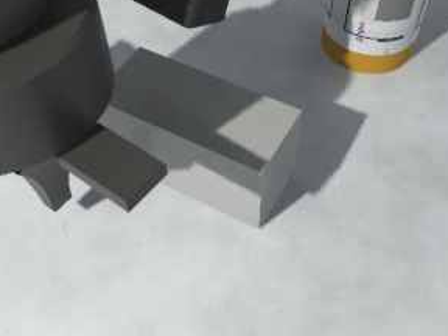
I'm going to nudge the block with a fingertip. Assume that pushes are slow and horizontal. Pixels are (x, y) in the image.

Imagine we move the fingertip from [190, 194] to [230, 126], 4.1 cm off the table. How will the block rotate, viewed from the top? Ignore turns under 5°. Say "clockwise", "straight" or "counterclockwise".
counterclockwise
